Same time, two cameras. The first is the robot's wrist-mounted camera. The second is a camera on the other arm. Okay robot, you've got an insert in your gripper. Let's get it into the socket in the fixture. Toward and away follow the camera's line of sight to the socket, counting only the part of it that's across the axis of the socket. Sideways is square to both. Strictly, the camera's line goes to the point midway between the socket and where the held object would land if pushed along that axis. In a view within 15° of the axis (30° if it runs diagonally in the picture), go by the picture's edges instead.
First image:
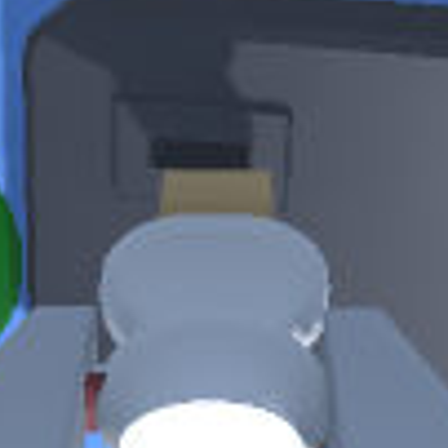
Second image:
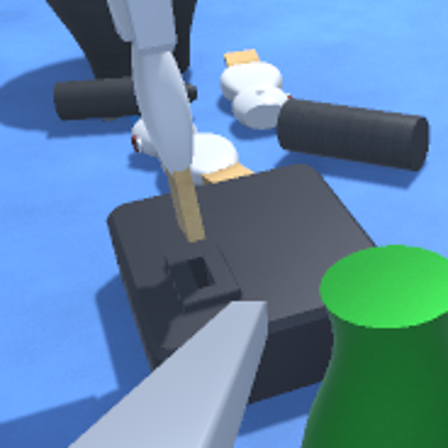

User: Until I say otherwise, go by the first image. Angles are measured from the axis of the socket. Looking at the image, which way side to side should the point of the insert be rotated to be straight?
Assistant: Right

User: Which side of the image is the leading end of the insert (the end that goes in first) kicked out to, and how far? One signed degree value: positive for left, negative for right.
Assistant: 10°

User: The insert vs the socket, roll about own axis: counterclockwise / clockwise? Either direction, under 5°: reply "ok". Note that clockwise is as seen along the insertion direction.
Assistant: ok
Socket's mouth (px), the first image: [199, 156]
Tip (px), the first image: [217, 184]
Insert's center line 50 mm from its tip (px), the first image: [213, 362]
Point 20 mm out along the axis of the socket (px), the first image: [165, 209]
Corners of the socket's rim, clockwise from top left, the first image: [149, 136], [251, 145], [250, 176], [149, 166]
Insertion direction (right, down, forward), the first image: [0.20, -0.38, 0.90]
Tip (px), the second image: [192, 232]
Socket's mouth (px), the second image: [201, 272]
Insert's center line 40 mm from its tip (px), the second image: [154, 68]
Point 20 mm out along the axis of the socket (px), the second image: [186, 201]
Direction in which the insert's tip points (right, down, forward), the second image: [0.11, 0.91, 0.41]
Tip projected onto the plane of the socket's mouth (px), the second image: [198, 263]
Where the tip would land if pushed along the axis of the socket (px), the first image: [230, 160]
